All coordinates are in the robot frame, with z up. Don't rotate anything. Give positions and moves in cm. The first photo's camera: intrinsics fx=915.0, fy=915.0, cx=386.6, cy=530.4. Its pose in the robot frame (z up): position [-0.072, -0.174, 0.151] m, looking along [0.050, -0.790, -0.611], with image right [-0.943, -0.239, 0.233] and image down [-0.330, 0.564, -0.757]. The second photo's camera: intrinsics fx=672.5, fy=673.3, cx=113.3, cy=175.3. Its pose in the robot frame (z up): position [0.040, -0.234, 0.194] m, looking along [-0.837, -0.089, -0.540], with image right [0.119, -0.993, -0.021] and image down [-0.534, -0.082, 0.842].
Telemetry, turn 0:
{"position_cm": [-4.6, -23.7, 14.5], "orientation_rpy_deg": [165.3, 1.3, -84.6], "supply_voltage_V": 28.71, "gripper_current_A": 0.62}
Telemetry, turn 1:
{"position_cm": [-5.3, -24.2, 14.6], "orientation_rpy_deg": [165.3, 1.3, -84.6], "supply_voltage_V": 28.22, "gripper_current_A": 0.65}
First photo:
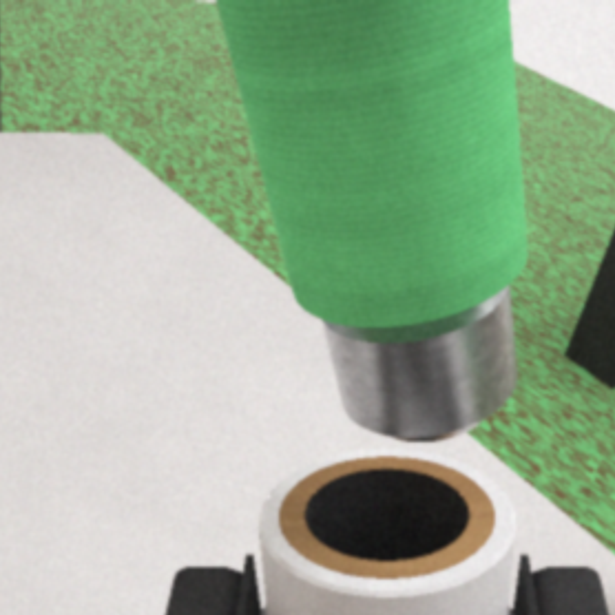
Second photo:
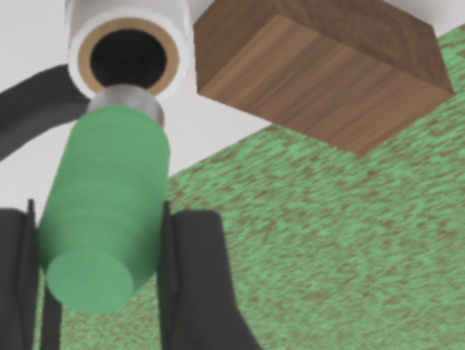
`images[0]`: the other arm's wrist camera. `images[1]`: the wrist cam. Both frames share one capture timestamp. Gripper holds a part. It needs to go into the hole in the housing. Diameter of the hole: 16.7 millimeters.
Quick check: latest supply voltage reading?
28.22 V
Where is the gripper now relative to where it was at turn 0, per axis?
[-0.7, -0.5, 0.1]
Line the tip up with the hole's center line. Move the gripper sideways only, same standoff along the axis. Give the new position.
[-4.9, -24.2, 14.5]
